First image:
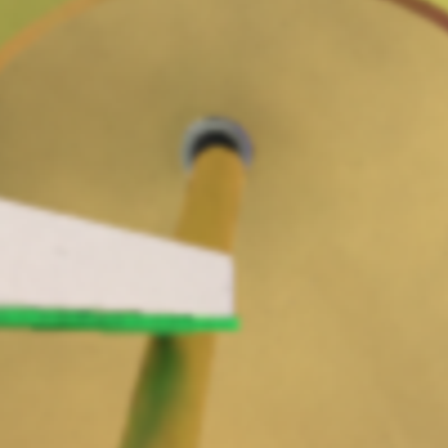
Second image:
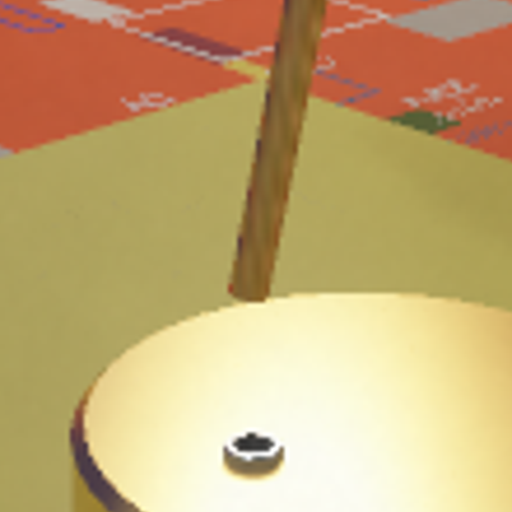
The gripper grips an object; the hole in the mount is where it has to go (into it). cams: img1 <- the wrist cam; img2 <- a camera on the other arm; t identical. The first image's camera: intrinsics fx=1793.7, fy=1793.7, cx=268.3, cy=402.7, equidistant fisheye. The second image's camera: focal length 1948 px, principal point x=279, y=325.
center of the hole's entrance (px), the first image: x=214, y=153
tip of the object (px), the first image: x=218, y=173
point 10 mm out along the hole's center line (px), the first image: x=207, y=164
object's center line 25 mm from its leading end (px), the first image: x=199, y=261
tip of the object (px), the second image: x=248, y=294
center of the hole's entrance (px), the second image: x=253, y=443
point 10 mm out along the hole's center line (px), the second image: x=255, y=375
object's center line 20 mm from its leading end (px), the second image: x=277, y=145
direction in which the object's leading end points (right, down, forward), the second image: [-0.19, 0.92, 0.35]
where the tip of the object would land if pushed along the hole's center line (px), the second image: x=245, y=437
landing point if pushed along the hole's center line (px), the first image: x=232, y=150

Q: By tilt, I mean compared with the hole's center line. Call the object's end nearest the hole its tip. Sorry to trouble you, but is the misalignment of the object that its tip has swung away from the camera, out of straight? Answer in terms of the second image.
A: No

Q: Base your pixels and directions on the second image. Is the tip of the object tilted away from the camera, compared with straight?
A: No

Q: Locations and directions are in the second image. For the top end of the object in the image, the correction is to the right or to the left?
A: left

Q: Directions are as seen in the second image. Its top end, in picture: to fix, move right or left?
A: left

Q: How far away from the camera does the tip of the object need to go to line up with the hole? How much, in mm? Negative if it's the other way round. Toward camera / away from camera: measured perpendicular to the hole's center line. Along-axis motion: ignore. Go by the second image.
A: -1.6

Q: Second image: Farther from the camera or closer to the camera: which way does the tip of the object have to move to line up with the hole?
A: closer
